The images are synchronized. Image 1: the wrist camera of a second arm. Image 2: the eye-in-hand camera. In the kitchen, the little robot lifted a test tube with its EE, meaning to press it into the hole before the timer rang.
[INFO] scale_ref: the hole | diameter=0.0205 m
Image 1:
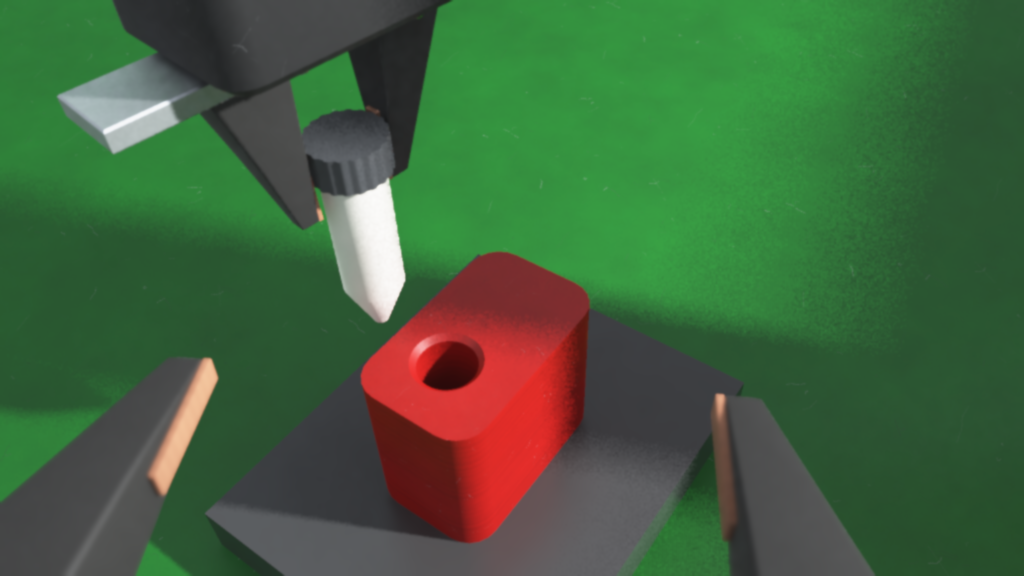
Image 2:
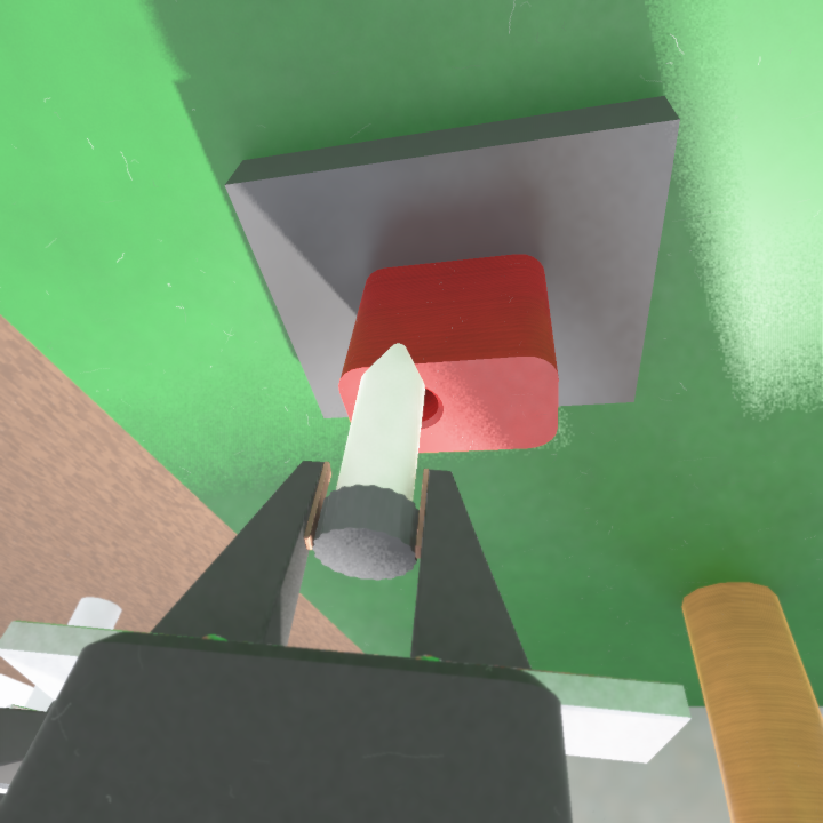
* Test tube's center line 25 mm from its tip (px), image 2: (389, 404)
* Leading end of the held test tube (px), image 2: (399, 349)
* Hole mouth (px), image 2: (410, 407)
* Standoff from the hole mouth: 1.4 mm
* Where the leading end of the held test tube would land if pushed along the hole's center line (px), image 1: (382, 320)
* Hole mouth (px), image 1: (446, 361)
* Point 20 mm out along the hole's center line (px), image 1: (441, 319)

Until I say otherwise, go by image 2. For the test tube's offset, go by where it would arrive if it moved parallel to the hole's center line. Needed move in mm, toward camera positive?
-28.5 mm

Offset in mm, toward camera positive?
28.5 mm
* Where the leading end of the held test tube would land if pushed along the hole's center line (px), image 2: (399, 346)
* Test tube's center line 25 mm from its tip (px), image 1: (370, 263)

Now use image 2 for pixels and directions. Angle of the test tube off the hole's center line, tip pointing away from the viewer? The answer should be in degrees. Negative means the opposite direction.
0
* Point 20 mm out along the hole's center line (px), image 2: (404, 450)
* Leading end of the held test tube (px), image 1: (381, 317)
